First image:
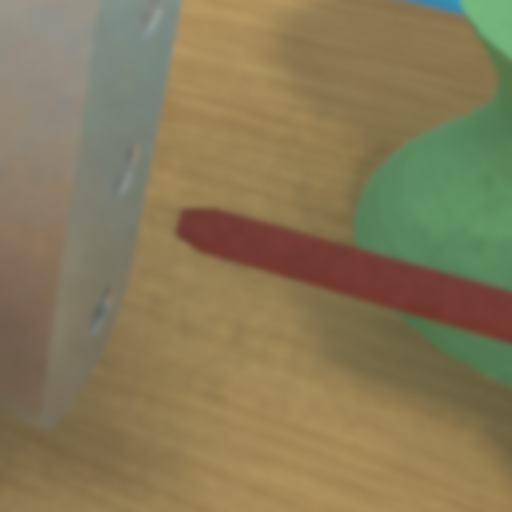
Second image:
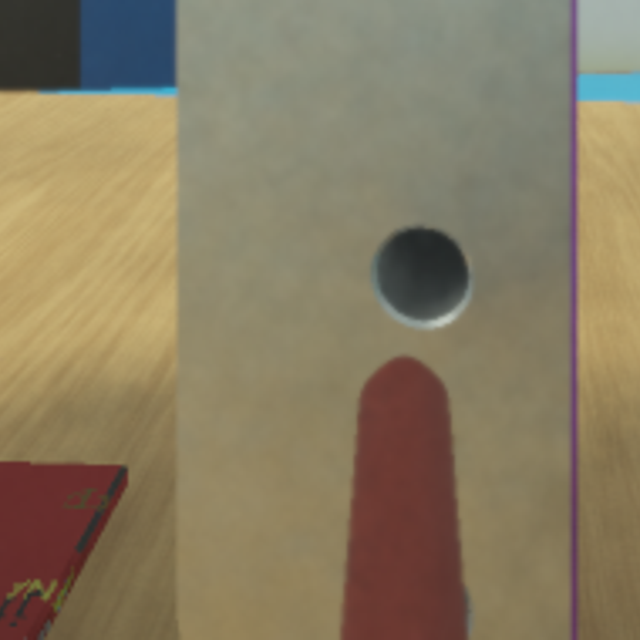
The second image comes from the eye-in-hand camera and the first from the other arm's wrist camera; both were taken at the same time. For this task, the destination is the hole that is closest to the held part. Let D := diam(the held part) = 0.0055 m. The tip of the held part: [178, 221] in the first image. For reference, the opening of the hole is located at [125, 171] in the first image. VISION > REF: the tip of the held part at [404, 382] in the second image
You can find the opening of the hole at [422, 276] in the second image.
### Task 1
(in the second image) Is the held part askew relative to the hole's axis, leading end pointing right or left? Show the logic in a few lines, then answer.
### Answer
Leading end at [404, 382]
20 mm back along its center line: [404, 572]
If it were straight, that would be at [347, 569]
The difference has a component of 54.9 px right
At about 21.8 px/mm, that's 54.9 / 21.8 = 2.5 mm
Its rear end leans asin(2.5 / 20) = 7° that way, so its leading end points left
=> Left

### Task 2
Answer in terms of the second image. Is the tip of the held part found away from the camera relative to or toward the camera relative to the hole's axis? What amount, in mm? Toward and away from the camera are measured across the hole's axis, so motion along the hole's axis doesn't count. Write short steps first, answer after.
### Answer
The second image: leading end at [404, 382], hole at [422, 276]
The first image: leading end at [178, 221], hole at [125, 171]
Let g be the gap along the axis, d the offset away from the second image's camera, and s the offset to the right in the second image
s ≈ 1.0 mm
In the second image it looks 6.2 mm out along the axis: 0.35 g + 0.94 d - 0.01 s = 6.2
In the first image it looks 7.5 mm out along the axis: 0.98 g + 0.09 d + 0.2 s = 7.5
Solving: g = 7.1 mm, d = 4.0 mm
=> 4.0 mm away
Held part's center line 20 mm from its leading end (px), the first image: [361, 274]
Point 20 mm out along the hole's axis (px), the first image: [299, 235]
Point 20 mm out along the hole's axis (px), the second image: [377, 411]
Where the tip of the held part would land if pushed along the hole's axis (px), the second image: [418, 336]
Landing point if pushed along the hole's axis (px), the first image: [120, 199]

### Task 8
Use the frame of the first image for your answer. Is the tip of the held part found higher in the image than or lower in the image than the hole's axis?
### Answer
Lower

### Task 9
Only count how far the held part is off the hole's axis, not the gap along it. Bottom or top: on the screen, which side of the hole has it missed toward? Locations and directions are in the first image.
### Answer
bottom
